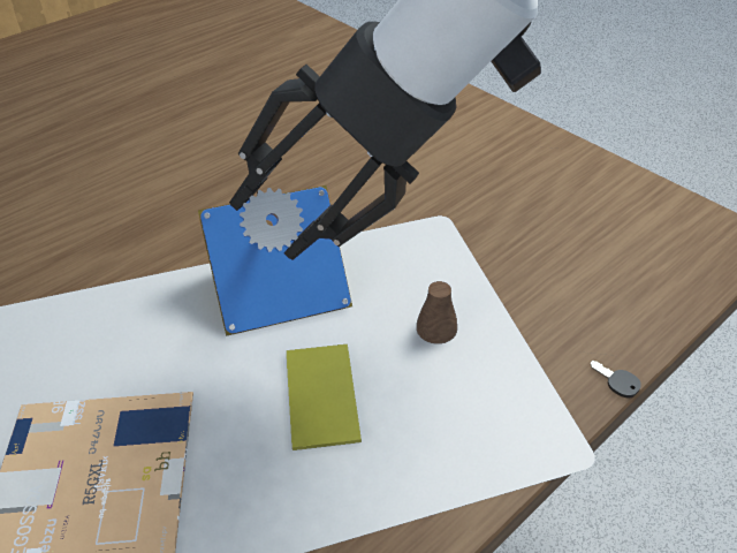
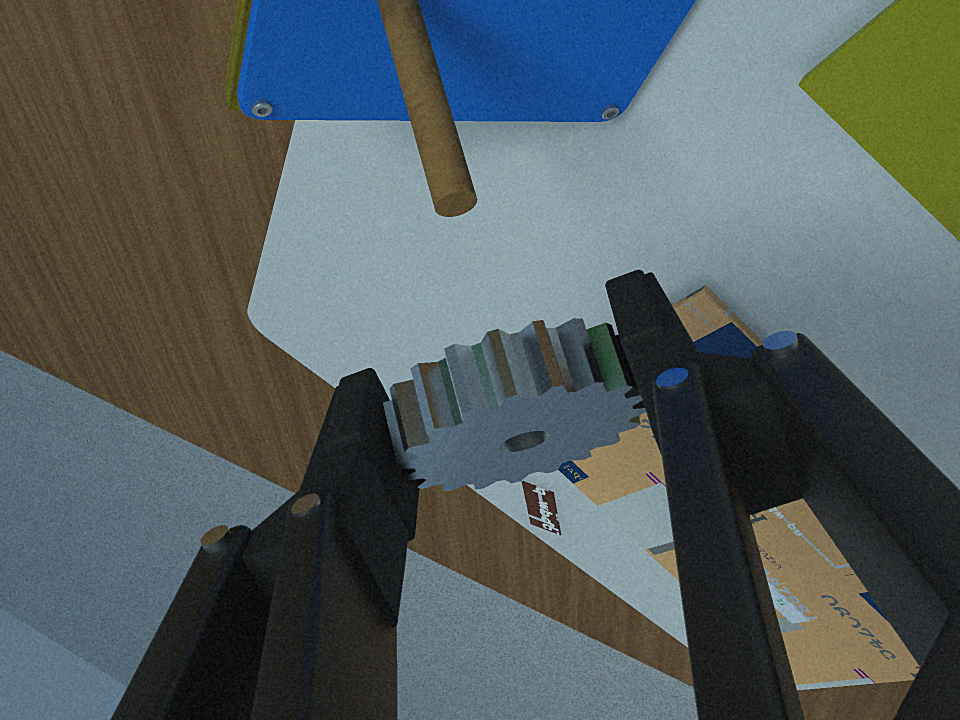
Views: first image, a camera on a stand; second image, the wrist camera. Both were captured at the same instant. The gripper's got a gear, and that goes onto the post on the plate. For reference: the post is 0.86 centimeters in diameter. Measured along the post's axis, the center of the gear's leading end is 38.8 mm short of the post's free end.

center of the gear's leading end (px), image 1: (270, 221)
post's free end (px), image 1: (267, 225)
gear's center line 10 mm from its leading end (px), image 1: (272, 219)
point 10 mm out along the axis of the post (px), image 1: (268, 224)
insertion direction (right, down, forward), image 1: [-0.20, 0.01, 0.98]
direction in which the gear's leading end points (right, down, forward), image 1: [-0.21, 0.01, 0.98]
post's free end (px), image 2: (456, 204)
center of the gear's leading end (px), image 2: (507, 381)
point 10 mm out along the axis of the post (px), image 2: (468, 247)
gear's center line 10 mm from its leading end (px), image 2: (521, 432)
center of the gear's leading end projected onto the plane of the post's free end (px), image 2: (456, 204)
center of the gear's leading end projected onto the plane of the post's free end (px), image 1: (267, 225)
